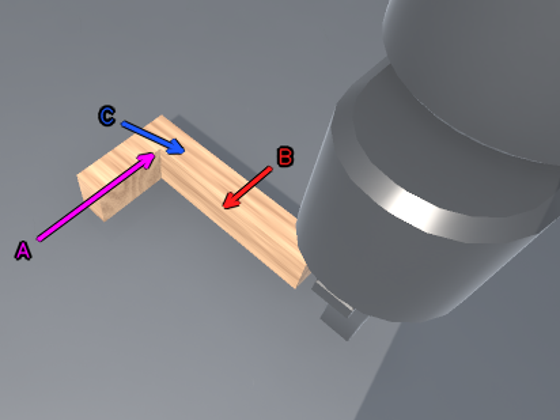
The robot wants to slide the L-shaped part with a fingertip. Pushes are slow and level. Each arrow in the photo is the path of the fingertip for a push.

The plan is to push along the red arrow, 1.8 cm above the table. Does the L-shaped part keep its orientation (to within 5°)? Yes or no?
No
